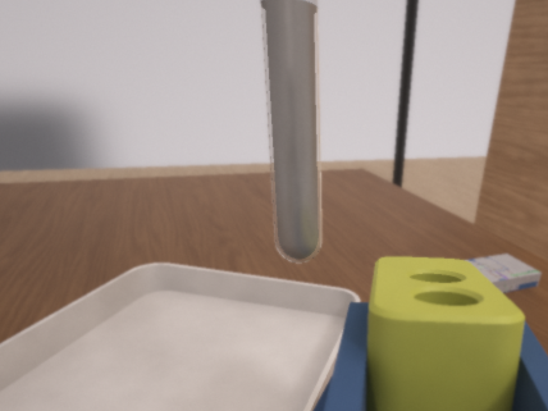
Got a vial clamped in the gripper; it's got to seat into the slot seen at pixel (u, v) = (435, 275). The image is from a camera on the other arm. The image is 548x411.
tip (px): [299, 261]
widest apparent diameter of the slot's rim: 53 px
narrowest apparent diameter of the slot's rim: 11 px
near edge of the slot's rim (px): [440, 281]
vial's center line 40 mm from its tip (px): [291, 46]
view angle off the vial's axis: 75 degrees
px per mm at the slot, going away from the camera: 1.4
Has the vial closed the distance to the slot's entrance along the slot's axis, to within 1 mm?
yes
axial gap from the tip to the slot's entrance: 0.2 mm
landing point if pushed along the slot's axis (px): [299, 262]
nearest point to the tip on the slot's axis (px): [435, 274]
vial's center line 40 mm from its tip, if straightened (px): [295, 51]
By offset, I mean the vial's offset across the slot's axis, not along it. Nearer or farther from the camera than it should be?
farther
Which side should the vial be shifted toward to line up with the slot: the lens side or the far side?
the lens side
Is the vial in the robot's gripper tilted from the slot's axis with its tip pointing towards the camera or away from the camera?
away
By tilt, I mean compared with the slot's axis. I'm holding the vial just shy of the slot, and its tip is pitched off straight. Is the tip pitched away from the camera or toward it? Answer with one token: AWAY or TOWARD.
AWAY
